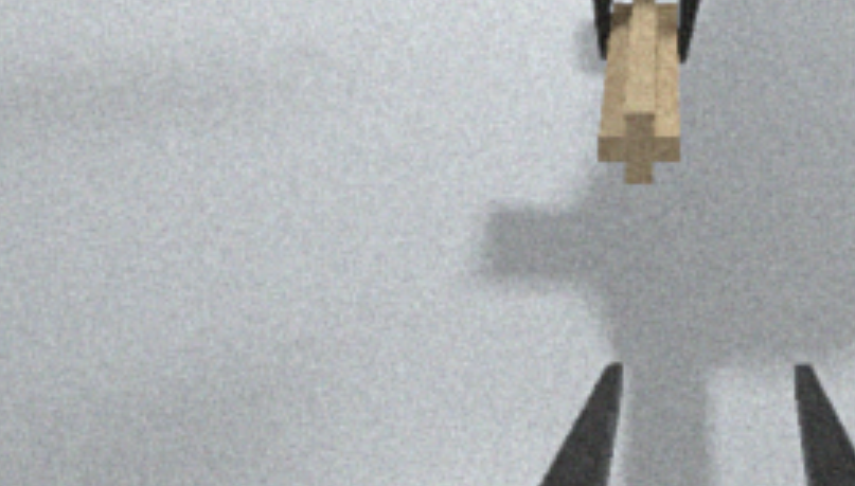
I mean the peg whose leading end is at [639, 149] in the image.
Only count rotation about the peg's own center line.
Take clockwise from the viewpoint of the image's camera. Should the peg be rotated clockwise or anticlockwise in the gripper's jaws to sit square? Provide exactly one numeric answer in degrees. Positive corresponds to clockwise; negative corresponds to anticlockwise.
+2.8
